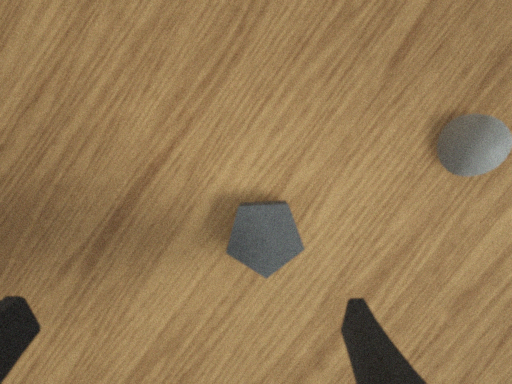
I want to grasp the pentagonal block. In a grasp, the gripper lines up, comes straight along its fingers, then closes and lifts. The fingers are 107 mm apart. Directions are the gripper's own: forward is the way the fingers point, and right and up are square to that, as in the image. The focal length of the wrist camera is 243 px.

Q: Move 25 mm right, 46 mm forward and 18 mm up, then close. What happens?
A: It's held firmly, and lifts cleanly.

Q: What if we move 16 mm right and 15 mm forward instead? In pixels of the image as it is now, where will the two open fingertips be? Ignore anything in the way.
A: (103, 278) and (370, 280)

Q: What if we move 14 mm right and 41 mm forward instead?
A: (129, 239) and (344, 241)
